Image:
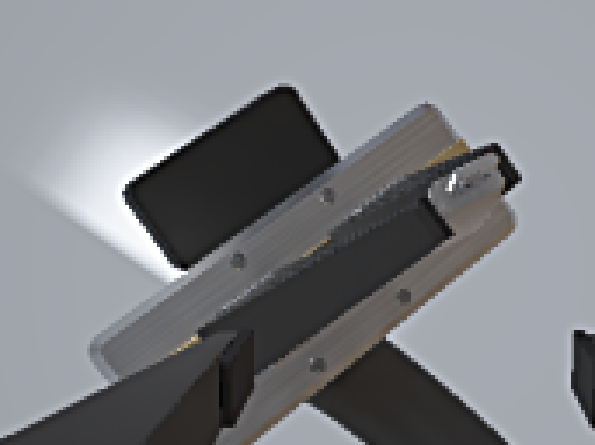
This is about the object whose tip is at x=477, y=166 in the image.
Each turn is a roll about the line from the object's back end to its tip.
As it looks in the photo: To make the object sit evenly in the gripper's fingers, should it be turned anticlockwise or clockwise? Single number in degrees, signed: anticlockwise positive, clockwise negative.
11

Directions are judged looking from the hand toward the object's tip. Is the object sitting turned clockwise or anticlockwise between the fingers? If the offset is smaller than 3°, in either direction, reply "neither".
anticlockwise

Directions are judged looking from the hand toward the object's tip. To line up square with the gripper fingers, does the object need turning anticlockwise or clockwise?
clockwise
